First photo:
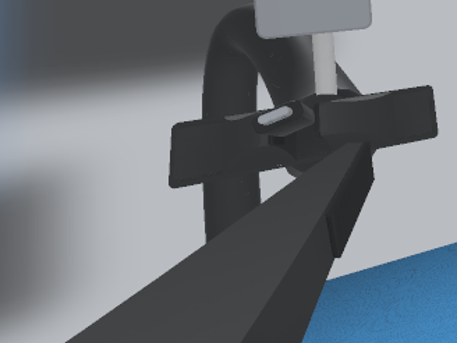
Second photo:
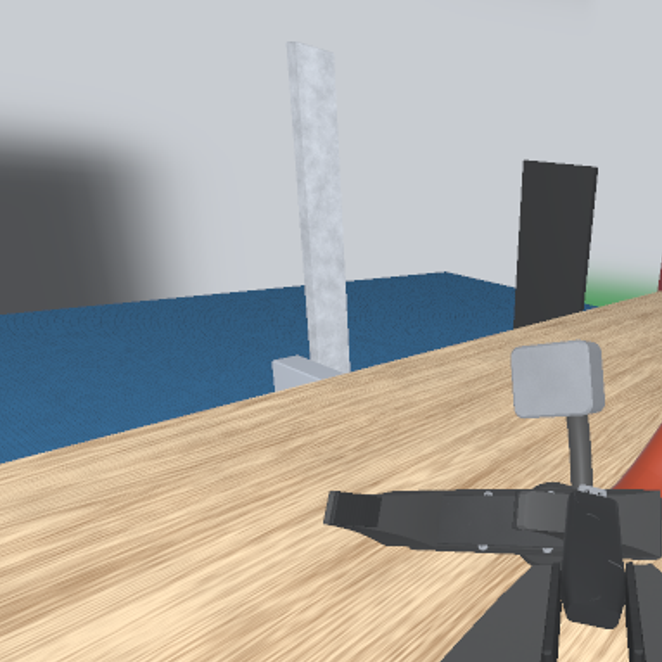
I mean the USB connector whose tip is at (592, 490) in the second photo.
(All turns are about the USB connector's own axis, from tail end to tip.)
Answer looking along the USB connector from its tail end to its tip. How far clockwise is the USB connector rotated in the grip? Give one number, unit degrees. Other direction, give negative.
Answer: +16
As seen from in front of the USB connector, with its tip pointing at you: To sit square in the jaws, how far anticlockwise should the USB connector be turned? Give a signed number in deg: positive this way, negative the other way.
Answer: -16
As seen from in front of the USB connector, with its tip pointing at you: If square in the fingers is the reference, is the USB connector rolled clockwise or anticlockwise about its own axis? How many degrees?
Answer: 16° anticlockwise
